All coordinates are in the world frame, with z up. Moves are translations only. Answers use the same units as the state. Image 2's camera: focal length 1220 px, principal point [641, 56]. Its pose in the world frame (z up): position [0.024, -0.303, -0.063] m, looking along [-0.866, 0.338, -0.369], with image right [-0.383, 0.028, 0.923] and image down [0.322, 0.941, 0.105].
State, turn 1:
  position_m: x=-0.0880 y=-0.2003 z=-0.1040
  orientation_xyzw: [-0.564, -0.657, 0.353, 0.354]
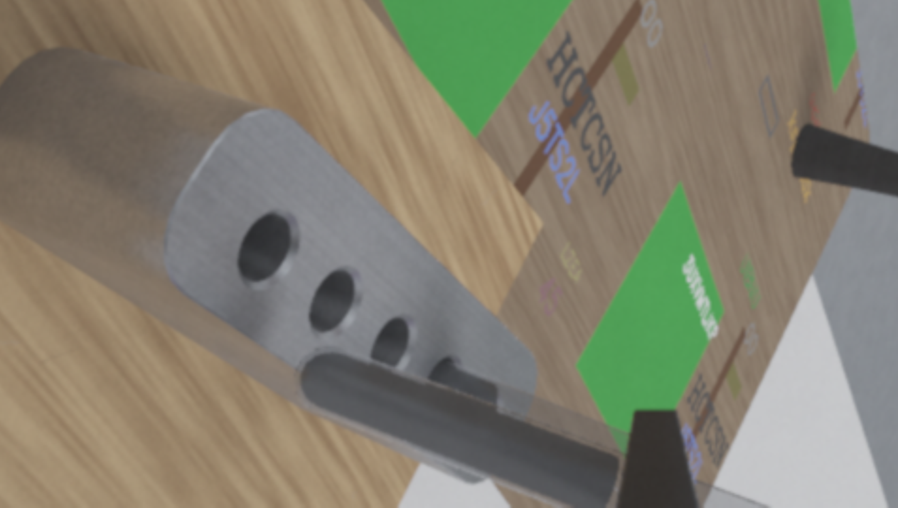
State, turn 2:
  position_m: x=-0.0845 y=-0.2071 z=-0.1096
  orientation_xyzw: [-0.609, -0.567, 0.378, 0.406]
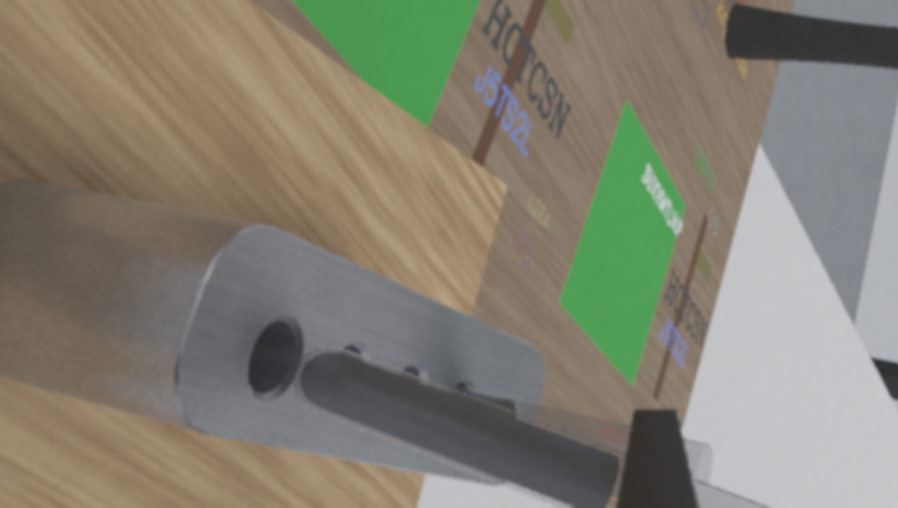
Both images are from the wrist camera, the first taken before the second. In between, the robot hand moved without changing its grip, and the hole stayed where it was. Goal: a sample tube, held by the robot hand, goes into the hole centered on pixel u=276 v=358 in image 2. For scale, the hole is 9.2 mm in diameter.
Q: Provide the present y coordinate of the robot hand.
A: -0.2071
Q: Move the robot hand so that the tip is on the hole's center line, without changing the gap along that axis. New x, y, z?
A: x=-0.0823 y=-0.2097 z=-0.1096
